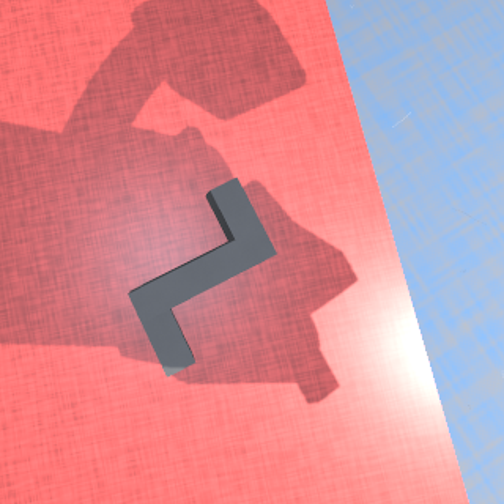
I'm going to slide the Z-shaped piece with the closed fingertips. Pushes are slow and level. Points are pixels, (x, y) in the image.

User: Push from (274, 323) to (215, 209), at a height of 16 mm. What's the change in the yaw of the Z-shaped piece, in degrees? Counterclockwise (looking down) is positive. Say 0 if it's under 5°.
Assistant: 48

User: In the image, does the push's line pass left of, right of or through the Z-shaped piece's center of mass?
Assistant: Right of it

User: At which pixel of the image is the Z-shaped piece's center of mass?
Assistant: (200, 273)

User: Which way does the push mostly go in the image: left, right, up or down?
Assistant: up
